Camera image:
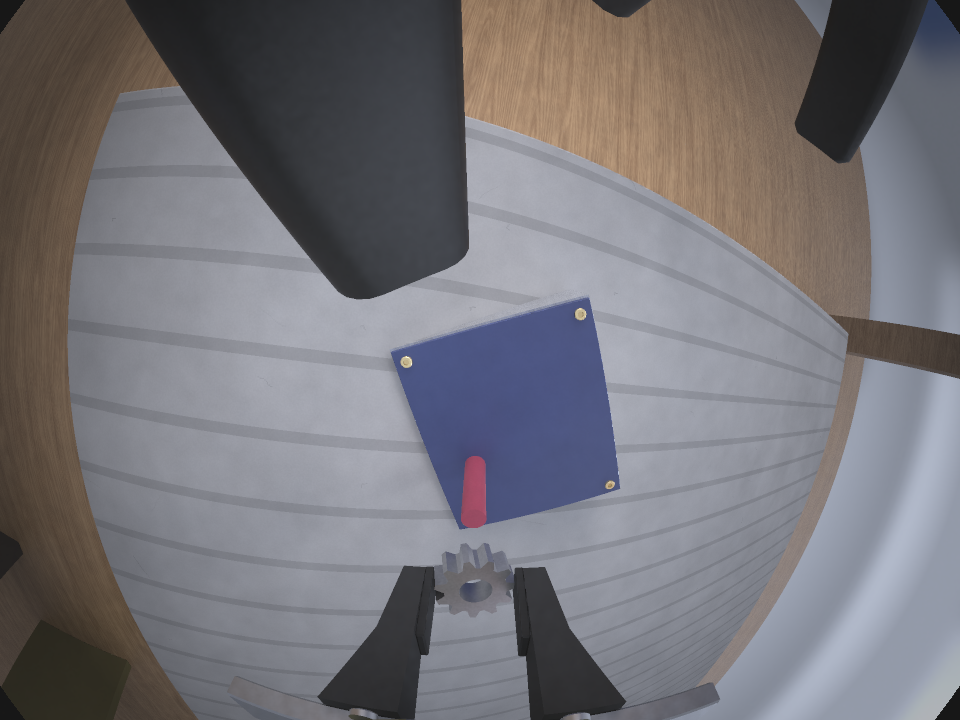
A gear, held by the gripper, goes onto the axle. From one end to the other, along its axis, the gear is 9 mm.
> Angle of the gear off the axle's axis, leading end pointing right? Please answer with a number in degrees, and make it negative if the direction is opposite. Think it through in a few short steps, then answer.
Leading end at x=472, y=571
10 mm back along its center line: x=476, y=593
If it were straight, that would be at x=471, y=596
The difference has a component of 4.7 px right
At about 3.51 px/mm, that's 4.7 / 3.51 = 1.3 mm
Its tail end leans asin(1.3 / 10) = 7° that way, so its leading end points left
Answer: -7
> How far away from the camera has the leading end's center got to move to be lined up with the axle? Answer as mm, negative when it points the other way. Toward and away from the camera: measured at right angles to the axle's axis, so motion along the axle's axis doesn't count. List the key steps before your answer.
Leading end at x=472, y=571, axle at x=473, y=519
Gap along the axis ≈ 27.3 mm
Pushed straight on, it lands at x=473, y=517
Its miss has a component of 1.8 px towards the camera
Scale that way ≈ 2.0 px/mm
Offset = 1.8 / 2.0 = 0.9 mm
Answer: 0.9
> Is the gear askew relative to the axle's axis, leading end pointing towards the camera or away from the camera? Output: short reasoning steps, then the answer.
Leading end at x=472, y=571
10 mm back along its center line: x=476, y=593
If it were straight, that would be at x=471, y=596
The difference has a component of 2.8 px towards the camera
At about 1.98 px/mm, that's 2.8 / 1.98 = 1.4 mm
Its tail end leans asin(1.4 / 10) = 8° that way, so its leading end points away from the camera
Answer: Away
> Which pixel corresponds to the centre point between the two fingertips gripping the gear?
x=474, y=579
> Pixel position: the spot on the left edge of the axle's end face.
x=460, y=518
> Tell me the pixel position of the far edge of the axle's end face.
x=473, y=528
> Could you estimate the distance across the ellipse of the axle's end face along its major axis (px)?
25 px
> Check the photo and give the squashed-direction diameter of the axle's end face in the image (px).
19 px
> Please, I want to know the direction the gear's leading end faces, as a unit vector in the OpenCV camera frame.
[-0.14, -0.13, 0.98]
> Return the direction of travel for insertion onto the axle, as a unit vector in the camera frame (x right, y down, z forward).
[0.00, -0.27, 0.96]
